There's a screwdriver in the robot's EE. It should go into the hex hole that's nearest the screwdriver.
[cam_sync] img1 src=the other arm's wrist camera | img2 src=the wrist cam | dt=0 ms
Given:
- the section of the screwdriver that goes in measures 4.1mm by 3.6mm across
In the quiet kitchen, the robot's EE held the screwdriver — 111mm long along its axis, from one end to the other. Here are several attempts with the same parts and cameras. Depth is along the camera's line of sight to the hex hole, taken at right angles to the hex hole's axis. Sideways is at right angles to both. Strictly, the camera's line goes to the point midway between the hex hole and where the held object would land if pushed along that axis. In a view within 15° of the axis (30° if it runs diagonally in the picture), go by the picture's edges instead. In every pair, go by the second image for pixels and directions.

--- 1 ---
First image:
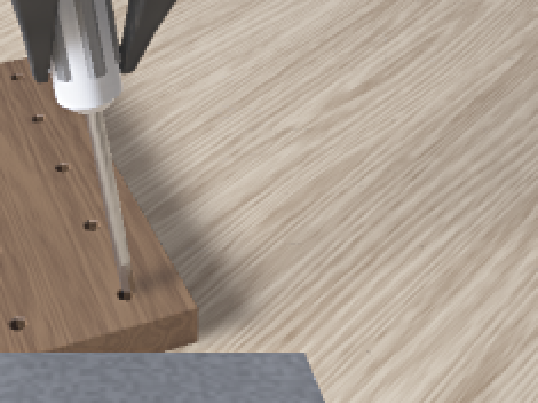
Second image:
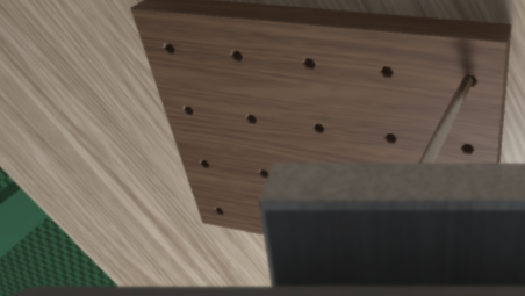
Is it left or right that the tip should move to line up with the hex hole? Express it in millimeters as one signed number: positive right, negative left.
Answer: 0.9

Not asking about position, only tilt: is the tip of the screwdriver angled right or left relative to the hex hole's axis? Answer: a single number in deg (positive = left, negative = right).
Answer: -5
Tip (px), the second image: [467, 79]
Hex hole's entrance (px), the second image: [470, 80]
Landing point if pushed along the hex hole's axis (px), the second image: [468, 78]

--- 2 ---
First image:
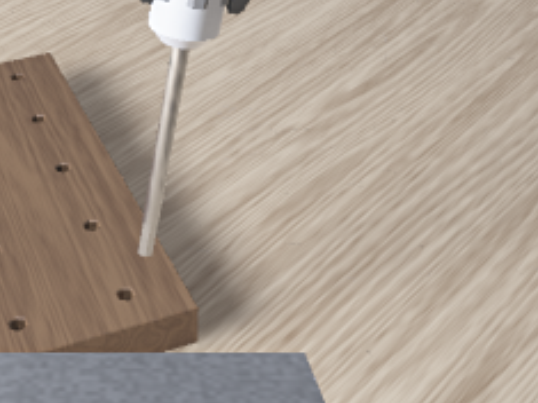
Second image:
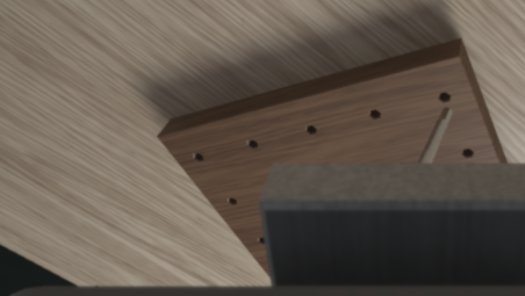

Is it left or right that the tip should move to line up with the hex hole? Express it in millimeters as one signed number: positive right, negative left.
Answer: -1.9

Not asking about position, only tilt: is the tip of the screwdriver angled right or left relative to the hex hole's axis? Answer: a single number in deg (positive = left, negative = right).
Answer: -8
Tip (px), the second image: [447, 111]
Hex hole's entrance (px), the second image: [444, 97]
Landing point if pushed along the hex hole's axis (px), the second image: [450, 85]

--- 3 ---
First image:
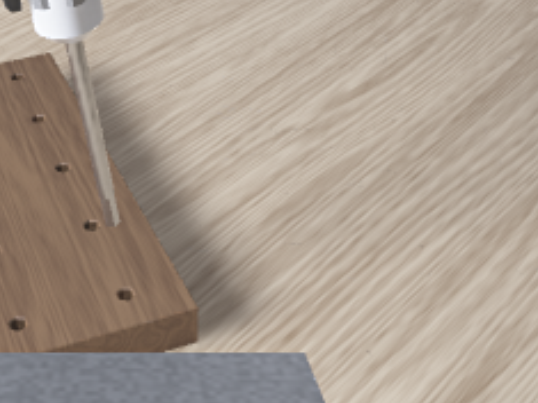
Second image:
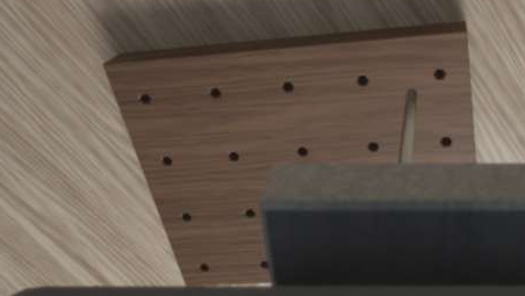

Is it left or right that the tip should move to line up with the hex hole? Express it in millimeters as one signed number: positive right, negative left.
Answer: 10.1

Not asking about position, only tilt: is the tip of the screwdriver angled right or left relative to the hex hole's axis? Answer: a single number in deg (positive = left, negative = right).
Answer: 1
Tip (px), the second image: [411, 92]
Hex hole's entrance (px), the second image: [439, 74]
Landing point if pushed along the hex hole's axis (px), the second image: [414, 75]

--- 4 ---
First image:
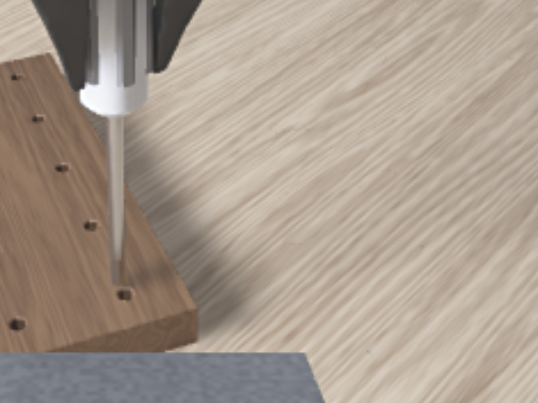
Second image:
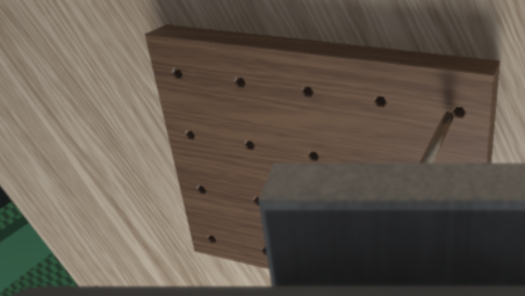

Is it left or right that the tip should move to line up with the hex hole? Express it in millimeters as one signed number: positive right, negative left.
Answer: 2.8

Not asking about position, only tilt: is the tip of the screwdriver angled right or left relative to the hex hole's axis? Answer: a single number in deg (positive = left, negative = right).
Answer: 1
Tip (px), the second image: [448, 115]
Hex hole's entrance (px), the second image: [459, 112]
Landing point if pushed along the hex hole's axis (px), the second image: [449, 113]
